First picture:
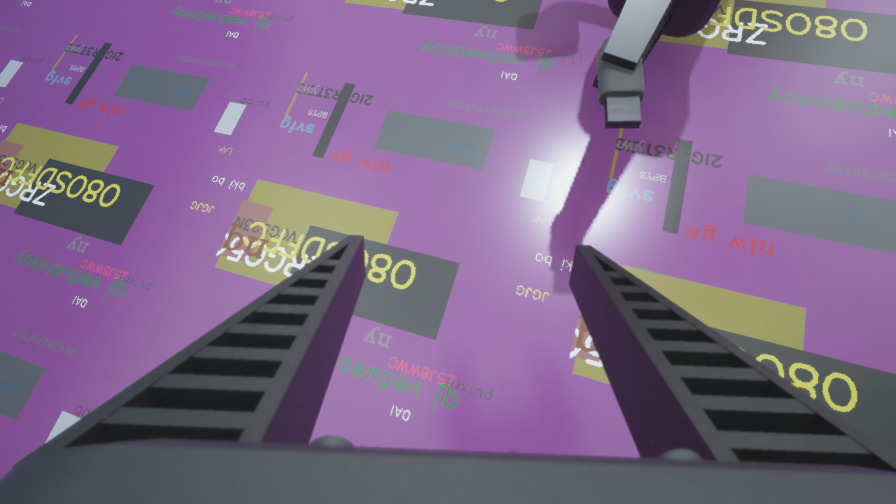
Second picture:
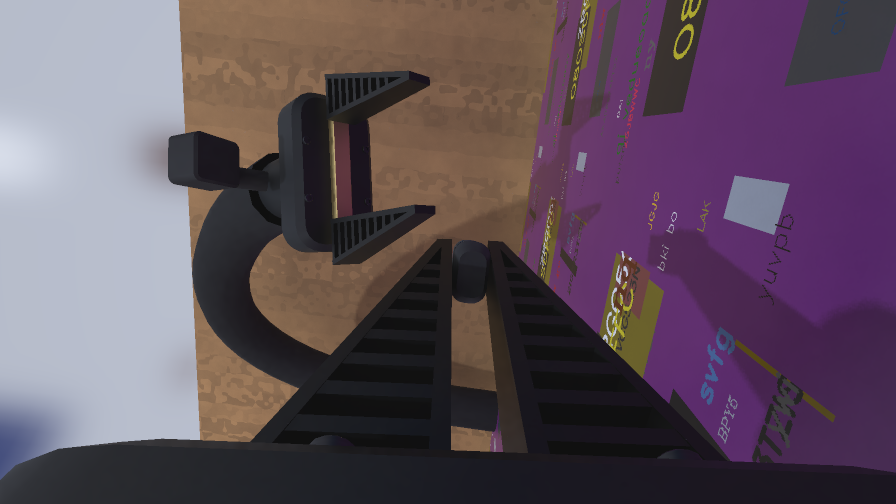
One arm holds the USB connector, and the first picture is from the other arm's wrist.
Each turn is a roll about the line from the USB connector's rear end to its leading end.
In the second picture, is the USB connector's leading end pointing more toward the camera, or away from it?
away
